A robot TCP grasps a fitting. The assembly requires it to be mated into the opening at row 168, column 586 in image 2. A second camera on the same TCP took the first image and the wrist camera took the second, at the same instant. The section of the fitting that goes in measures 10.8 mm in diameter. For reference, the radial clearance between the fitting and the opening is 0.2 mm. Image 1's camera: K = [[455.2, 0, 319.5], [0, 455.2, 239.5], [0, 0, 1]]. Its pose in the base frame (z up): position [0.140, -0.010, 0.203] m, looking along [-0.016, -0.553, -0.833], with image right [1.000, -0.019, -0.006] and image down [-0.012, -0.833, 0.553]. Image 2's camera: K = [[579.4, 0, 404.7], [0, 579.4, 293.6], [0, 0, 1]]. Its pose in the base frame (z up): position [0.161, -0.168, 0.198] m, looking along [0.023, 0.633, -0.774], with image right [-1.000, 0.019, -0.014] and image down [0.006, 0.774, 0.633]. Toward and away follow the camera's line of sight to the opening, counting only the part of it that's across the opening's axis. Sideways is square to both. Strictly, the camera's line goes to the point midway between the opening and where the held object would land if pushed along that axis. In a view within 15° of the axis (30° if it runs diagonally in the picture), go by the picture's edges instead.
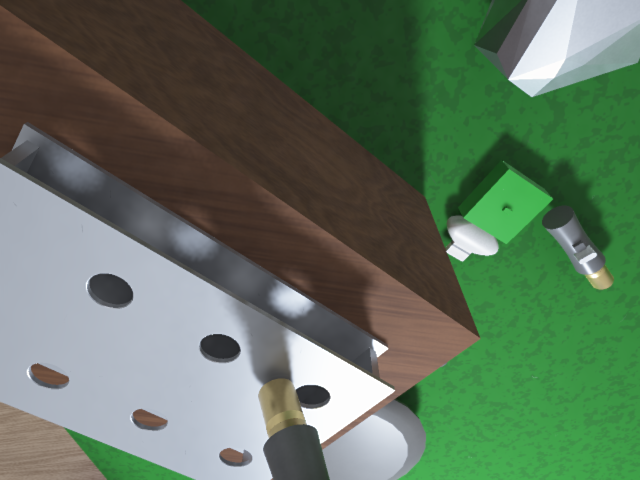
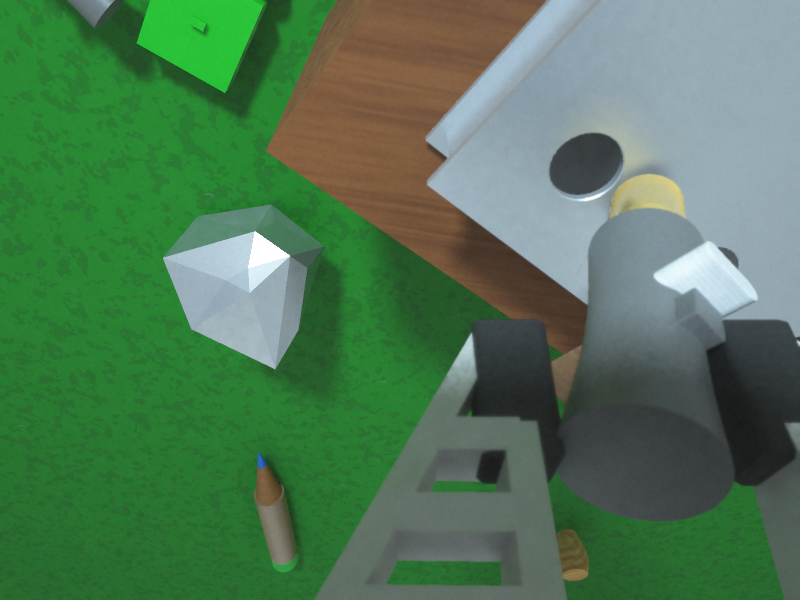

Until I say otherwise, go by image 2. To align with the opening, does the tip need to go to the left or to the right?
left
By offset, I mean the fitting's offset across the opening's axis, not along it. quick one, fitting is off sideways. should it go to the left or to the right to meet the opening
to the left
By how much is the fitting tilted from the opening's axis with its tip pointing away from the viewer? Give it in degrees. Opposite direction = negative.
14
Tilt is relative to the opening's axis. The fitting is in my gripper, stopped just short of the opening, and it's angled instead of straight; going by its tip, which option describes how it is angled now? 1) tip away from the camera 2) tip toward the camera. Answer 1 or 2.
1
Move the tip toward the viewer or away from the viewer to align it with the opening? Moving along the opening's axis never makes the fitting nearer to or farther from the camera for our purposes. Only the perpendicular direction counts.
toward
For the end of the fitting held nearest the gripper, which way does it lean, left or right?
left
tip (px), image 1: (275,390)
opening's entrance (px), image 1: (311,397)
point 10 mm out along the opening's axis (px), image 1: (310,426)
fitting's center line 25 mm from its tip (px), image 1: (300,472)
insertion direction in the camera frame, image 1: [0.01, -0.55, 0.83]
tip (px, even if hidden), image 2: (646,204)
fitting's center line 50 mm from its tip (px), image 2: (638,438)
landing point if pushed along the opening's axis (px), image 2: (643,198)
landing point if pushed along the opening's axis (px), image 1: (276,385)
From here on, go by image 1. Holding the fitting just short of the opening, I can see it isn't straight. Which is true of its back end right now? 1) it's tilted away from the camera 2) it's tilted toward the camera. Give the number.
1
